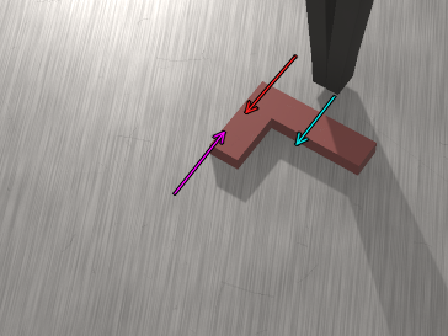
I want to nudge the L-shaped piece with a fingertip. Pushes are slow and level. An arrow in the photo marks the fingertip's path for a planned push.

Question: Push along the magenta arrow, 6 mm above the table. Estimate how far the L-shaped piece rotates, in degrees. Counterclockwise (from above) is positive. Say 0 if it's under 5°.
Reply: -14
